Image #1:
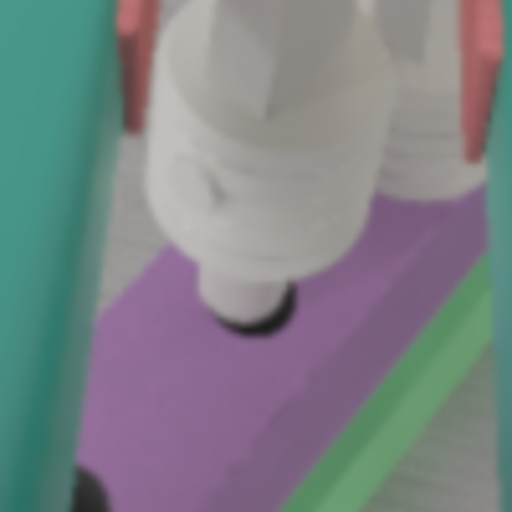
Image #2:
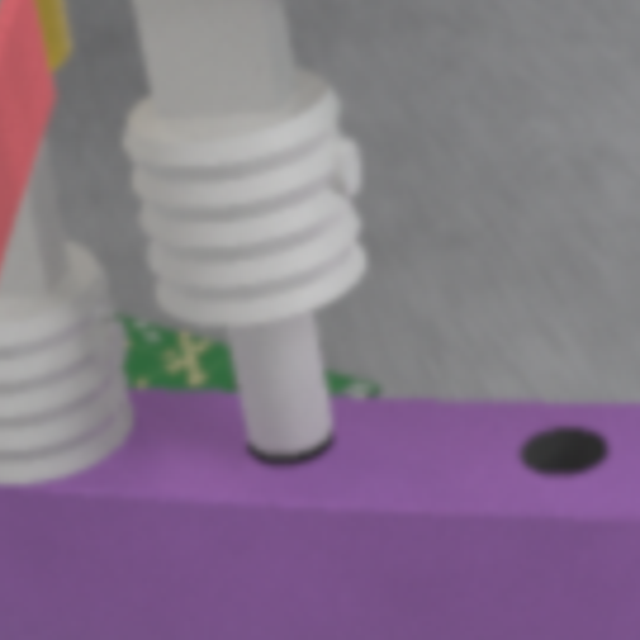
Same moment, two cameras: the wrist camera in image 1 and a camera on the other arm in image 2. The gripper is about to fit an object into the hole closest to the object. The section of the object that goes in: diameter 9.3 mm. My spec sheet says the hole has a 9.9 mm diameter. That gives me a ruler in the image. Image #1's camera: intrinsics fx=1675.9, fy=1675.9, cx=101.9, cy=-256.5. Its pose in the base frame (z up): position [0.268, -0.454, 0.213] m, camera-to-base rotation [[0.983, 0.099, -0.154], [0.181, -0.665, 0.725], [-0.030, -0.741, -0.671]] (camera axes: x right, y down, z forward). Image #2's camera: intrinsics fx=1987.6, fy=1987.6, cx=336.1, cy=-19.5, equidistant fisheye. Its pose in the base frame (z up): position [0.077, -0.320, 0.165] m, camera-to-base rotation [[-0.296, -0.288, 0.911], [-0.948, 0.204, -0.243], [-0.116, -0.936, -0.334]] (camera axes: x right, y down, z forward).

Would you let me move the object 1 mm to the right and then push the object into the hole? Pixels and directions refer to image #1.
No. Tilt the object's back end 4° to the left, pivoting on its tip. Then make that move, and guide it straight in.
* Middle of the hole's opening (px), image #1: (252, 297)
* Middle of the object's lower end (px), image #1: (240, 284)
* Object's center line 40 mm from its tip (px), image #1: (278, 54)
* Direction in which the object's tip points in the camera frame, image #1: [-0.04, 0.75, 0.66]
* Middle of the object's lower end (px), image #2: (291, 433)
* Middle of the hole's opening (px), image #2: (290, 442)
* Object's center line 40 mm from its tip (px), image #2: (226, 97)
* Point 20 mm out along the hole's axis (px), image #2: (266, 287)
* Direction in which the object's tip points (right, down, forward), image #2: [0.16, 0.95, 0.28]
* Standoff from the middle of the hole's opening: 2 mm
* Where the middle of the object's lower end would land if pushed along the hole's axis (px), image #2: (293, 449)
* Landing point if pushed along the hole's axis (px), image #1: (239, 294)
